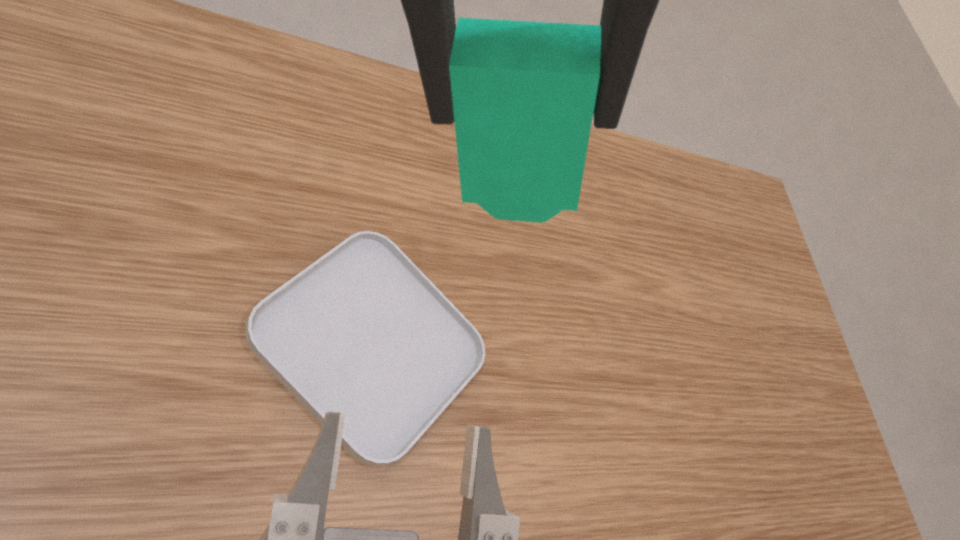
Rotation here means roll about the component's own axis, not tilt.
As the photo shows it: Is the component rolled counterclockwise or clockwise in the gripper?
clockwise
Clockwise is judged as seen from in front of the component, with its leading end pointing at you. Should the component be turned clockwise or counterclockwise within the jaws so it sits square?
clockwise
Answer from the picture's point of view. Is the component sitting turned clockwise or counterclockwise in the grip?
clockwise
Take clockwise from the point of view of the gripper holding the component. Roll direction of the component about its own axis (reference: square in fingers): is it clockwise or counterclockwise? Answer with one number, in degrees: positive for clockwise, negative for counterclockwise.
3
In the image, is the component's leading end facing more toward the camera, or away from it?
away
